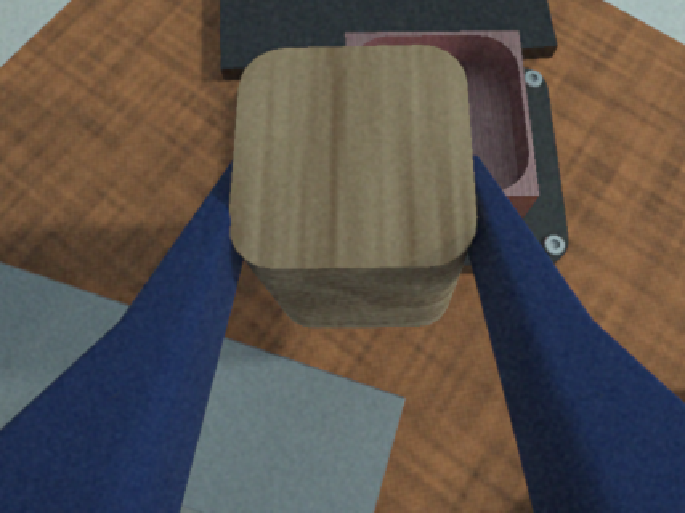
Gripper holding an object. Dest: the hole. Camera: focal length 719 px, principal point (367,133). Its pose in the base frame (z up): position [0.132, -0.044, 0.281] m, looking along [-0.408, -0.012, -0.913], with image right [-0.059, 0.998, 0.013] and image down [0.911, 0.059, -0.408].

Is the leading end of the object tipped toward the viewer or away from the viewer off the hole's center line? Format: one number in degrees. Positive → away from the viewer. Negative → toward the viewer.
1

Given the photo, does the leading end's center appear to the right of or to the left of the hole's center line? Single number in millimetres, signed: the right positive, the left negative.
-13

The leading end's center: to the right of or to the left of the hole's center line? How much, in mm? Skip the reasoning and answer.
Left, 13 mm

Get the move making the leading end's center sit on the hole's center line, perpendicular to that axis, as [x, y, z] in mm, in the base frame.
[-40.7, 18.2, 0.0]

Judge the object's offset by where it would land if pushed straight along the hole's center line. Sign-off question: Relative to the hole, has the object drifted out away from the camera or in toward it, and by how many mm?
In toward the camera, 42 mm

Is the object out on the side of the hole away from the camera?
No

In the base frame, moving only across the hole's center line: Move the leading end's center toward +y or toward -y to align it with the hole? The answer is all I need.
+y

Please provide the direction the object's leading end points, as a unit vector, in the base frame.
[-0.01, 0.05, -1.00]

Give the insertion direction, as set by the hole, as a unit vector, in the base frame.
[0.00, 0.00, -1.00]

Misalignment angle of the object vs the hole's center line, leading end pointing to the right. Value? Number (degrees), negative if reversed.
3

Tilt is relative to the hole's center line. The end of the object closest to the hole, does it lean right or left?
It leans right.

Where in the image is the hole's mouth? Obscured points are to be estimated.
(437,110)

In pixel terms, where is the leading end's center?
(365,243)

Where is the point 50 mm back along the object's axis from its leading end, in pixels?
(355,175)

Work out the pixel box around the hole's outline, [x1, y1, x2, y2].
[349, 34, 533, 193]

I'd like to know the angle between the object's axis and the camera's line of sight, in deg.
15°

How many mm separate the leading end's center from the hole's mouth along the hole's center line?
2 mm

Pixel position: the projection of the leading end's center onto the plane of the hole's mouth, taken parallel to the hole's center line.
(365,245)
